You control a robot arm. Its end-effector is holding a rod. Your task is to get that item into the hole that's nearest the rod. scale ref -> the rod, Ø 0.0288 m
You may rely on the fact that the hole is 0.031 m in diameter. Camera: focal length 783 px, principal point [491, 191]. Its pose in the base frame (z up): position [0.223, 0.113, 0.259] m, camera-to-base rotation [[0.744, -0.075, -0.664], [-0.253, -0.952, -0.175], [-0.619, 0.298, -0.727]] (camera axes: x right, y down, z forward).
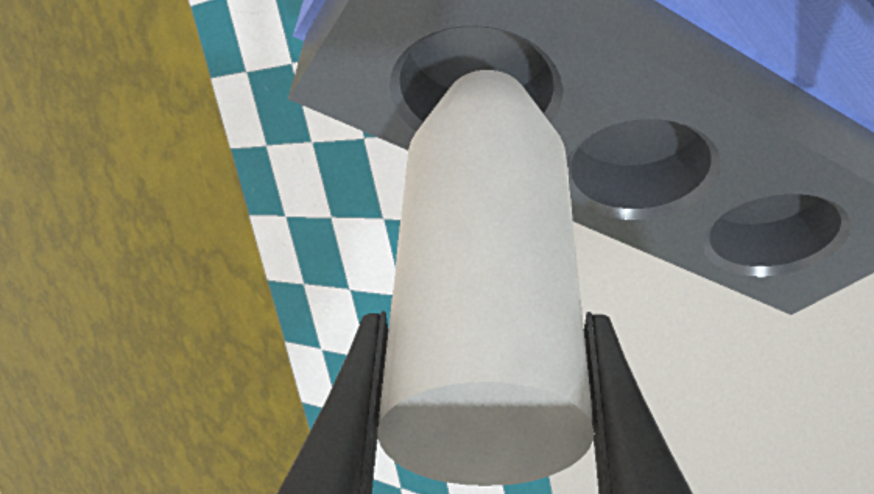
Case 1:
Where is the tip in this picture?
[487, 103]
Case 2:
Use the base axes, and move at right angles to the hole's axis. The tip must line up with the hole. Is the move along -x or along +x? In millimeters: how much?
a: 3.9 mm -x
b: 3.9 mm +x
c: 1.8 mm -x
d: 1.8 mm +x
c
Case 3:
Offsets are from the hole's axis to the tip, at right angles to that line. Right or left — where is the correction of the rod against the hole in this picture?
Left
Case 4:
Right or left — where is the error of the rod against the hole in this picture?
Right
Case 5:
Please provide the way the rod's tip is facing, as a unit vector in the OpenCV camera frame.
[0.00, -0.71, 0.70]
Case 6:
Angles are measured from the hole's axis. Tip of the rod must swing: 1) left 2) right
2
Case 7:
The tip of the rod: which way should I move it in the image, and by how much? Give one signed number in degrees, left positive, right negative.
-2°
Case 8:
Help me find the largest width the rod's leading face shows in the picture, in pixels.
81 px
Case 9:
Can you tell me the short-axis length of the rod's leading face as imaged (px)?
63 px
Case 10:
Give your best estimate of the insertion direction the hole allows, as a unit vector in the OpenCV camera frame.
[0.03, -0.78, 0.62]
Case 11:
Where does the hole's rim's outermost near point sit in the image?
[479, 33]
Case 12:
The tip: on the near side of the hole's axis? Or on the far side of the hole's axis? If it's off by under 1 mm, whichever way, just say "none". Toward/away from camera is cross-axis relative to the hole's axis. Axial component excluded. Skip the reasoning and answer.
none
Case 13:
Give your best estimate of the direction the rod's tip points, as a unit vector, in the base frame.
[-0.41, 0.55, -0.72]
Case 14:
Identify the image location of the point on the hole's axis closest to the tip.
[475, 103]
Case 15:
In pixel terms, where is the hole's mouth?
[476, 93]
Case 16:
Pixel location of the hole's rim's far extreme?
[473, 145]
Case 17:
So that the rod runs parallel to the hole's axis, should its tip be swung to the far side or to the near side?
near side
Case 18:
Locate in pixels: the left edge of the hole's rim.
[398, 89]
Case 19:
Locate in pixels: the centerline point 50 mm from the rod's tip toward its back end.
[486, 310]
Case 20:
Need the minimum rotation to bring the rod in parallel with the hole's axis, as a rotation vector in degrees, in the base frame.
[3, -3, -4]
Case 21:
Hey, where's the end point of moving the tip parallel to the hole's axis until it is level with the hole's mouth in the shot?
[487, 93]
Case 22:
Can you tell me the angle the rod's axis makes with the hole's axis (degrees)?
6°
